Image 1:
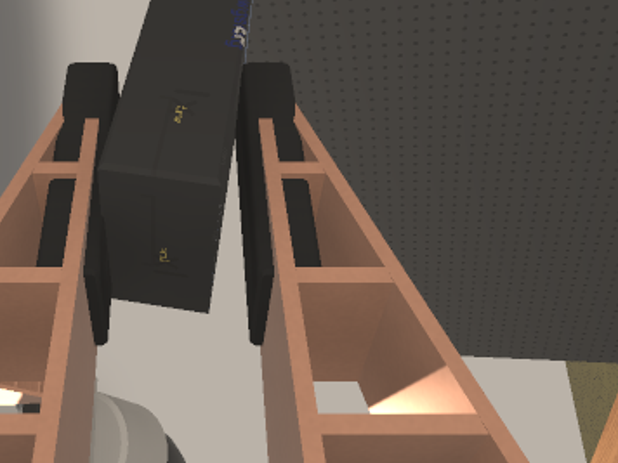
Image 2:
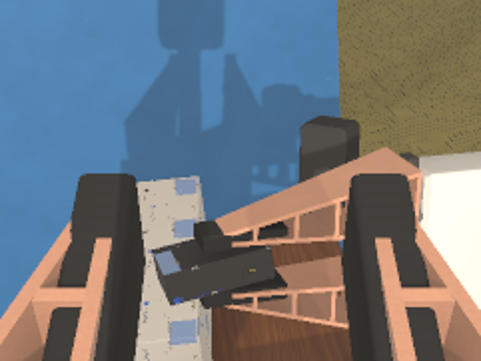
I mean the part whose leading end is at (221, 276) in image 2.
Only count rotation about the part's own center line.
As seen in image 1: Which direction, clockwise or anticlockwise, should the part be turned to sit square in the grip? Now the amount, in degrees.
anticlockwise, 9°
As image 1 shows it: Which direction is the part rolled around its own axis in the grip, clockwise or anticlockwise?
clockwise
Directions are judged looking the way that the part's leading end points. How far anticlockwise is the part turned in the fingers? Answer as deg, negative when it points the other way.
-9
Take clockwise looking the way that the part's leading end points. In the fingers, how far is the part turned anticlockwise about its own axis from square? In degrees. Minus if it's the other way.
-9
